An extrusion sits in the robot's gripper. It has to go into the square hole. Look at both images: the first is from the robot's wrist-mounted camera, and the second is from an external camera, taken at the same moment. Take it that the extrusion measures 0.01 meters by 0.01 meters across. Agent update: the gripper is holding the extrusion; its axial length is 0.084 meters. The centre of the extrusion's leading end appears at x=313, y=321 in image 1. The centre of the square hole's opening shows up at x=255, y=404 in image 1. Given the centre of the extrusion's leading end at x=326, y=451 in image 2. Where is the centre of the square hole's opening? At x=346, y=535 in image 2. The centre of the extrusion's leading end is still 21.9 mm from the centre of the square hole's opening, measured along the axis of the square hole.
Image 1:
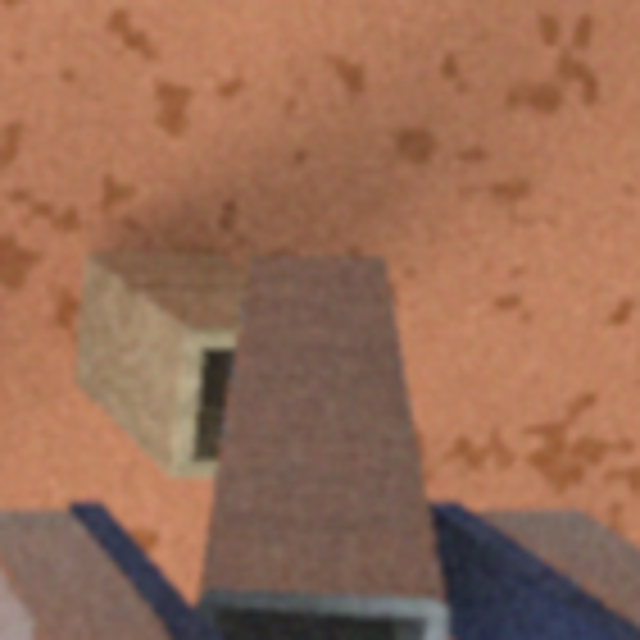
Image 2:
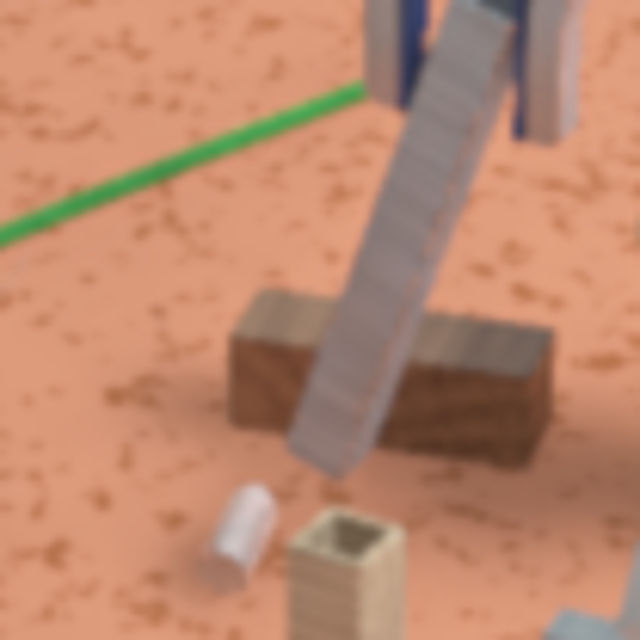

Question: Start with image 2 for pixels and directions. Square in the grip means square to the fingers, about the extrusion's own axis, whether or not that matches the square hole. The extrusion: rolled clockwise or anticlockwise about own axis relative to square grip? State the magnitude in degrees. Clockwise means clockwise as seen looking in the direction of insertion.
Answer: 2.9° anticlockwise
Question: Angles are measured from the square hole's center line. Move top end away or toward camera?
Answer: away
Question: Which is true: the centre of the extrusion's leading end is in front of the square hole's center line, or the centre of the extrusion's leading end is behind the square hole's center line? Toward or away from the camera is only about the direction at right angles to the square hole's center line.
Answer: In front
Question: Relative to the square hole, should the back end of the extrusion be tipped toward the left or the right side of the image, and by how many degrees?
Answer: Toward the left side, 16.1 degrees
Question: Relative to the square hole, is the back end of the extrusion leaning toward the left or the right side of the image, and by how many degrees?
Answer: Toward the right side, 16.1 degrees
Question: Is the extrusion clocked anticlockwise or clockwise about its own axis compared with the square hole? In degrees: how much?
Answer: 2.8° anticlockwise
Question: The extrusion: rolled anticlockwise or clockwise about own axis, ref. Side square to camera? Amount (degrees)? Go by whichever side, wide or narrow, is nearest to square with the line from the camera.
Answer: Unclear from this view: probably between 35.0° clockwise and 8.0° anticlockwise. I'd look again from closer, or from another side.
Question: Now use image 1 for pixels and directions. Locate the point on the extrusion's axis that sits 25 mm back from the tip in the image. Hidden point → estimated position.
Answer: x=313, y=394
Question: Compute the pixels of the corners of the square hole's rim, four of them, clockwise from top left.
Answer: x=202, y=346, x=320, y=346, x=306, y=460, x=191, y=460
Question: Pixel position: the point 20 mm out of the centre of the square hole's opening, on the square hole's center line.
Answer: x=334, y=464
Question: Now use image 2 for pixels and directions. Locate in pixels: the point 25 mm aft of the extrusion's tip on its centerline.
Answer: x=374, y=323
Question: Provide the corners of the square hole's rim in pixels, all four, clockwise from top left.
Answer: x=300, y=541, x=334, y=511, x=392, y=529, x=357, y=559
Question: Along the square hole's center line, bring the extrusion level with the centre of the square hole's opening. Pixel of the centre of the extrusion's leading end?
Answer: x=326, y=576
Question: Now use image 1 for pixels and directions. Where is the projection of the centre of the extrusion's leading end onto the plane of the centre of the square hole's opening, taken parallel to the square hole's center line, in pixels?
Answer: x=227, y=269
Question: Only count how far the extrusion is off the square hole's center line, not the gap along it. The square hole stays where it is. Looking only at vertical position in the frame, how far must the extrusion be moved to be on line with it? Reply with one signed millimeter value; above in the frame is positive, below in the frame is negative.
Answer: -11.9 mm
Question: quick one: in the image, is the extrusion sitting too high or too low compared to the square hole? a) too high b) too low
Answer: a
